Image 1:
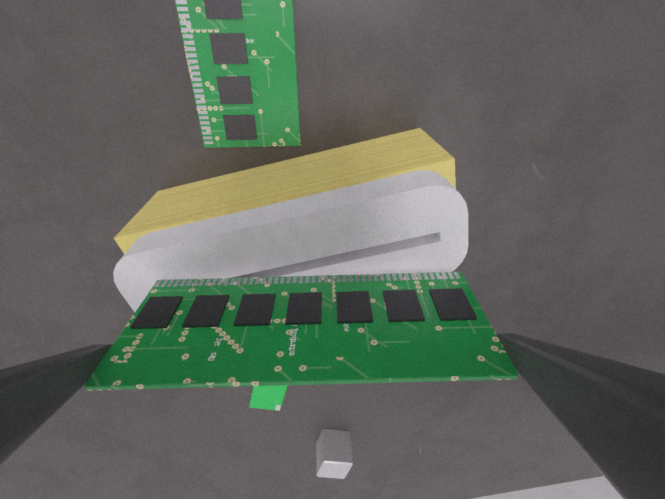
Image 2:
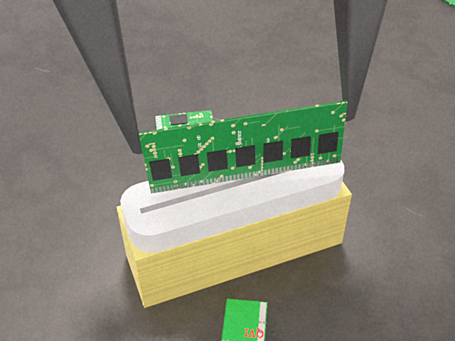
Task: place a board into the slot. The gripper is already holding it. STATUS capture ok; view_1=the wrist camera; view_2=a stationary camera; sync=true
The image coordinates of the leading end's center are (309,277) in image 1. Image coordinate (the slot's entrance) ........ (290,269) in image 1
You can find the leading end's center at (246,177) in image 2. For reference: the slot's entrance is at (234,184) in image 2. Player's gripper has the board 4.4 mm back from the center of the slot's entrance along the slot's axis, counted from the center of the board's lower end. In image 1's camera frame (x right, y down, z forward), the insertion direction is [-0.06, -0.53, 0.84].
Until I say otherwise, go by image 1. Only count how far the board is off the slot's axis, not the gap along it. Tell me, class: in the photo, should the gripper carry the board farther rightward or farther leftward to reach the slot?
It should carry it farther leftward.

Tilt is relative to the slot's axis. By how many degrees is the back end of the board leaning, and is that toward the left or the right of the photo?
3°, toward the left.

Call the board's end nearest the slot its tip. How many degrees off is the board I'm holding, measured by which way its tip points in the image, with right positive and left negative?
3°

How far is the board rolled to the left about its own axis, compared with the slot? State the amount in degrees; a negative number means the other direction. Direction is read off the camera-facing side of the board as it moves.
-11

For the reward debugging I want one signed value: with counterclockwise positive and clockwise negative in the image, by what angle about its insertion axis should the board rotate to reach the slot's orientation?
11°

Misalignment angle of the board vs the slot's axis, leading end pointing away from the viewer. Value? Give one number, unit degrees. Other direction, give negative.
0

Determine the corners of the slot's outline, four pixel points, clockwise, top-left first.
(149,295), (438,232), (438,241), (154,303)

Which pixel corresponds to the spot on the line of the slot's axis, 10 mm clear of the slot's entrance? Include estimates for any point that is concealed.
(289,287)

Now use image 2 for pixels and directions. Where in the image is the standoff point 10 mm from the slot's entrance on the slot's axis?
(234,170)

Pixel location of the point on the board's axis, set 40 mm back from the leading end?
(244,117)

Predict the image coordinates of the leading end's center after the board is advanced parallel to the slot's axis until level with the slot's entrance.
(246,183)

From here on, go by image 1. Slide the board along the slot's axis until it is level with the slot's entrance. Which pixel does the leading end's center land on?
(309,269)

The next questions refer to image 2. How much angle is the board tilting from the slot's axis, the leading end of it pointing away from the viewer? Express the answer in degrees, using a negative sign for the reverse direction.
0
